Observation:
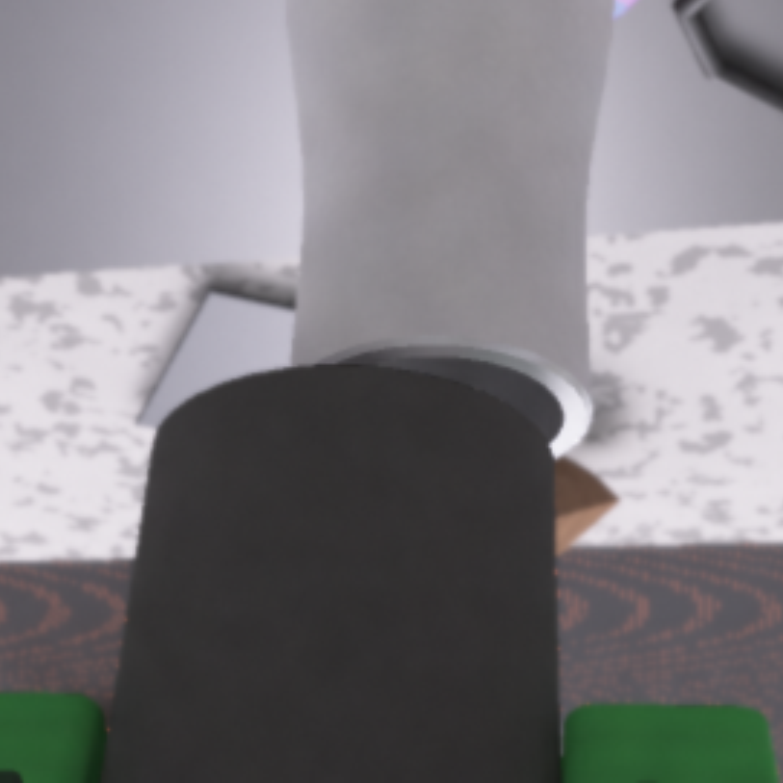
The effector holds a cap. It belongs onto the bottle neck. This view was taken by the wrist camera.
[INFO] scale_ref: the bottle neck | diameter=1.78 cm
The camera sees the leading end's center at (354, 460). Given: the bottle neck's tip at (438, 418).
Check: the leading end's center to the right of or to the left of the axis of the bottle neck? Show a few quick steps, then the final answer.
Leading end at (354, 460), bottle neck at (438, 418)
Gap along the axis ≈ 1.9 mm
Pushed straight on, it lands at (356, 431)
Its miss has a component of 81.9 px to the left
Scale that way ≈ 17.07 px/mm
Offset = 81.9 / 17.07 = 4.8 mm
Answer: Left

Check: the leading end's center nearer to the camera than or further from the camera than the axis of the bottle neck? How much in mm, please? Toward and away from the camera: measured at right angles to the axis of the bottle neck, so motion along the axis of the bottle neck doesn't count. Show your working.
Leading end at (354, 460), bottle neck at (438, 418)
Gap along the axis ≈ 1.9 mm
Pushed straight on, it lands at (356, 431)
Its miss has a component of 15.7 px further from the camera
Scale that way ≈ 7.92 px/mm
Offset = 15.7 / 7.92 = 2.0 mm
Answer: 2.0 mm further

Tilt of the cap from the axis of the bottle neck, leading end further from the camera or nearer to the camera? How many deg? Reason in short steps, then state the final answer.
If it were straight, the cap would be seen about 64° from end-on
It's seen about 64° from end-on
Its back end leans 64 - 64 = 0°
Answer: 0°
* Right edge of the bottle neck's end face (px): (591, 424)
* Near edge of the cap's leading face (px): (354, 361)
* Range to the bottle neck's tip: 9.4 cm
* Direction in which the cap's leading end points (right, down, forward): [0.01, -0.78, 0.63]
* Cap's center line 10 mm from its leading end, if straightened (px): (343, 630)
